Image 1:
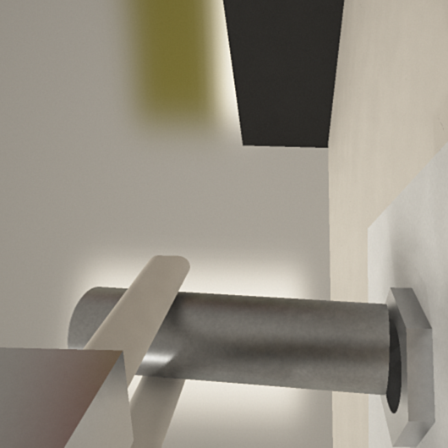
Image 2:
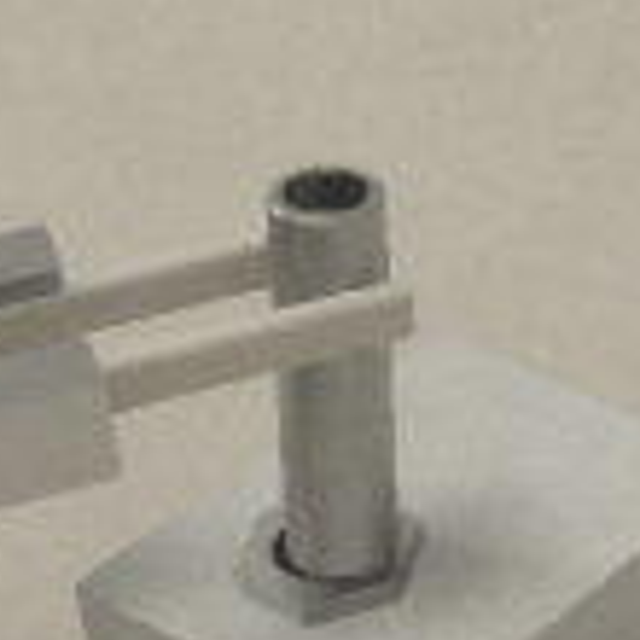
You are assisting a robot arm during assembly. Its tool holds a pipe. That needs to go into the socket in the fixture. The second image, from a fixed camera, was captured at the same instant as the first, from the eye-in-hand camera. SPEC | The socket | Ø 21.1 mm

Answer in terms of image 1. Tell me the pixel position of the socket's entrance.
(391, 364)
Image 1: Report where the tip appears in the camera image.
(385, 348)
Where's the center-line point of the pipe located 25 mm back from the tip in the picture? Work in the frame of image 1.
(280, 341)
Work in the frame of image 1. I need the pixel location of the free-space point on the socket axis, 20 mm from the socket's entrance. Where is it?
(305, 362)
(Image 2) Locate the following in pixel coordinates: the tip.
(342, 544)
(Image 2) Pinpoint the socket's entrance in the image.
(327, 544)
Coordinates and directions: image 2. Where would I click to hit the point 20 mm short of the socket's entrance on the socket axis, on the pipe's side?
(311, 457)
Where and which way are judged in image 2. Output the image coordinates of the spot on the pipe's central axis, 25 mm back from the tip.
(337, 428)
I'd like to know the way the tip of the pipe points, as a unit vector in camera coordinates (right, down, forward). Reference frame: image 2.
[-0.01, 0.85, 0.52]
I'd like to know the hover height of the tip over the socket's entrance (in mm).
1
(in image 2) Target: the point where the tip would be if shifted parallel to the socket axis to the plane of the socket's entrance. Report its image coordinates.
(343, 549)
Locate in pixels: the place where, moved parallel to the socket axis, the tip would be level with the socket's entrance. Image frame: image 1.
(390, 348)
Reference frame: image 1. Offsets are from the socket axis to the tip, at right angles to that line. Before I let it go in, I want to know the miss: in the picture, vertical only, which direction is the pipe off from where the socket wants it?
Up
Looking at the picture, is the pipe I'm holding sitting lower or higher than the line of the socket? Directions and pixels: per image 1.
higher
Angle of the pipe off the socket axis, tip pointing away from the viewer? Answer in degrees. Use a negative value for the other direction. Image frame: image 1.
-6
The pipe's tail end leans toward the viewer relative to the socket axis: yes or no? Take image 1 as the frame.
no
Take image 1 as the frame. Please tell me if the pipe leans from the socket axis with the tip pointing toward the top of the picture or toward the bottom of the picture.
down
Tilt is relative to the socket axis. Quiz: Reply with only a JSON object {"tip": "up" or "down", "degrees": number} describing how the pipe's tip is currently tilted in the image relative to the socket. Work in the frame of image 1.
{"tip": "down", "degrees": 3}
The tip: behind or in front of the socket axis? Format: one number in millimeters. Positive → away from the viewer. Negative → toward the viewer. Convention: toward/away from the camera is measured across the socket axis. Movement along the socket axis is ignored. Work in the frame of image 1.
0
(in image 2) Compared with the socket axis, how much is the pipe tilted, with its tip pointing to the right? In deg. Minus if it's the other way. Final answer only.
-6
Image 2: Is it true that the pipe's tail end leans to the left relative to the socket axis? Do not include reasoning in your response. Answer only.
no
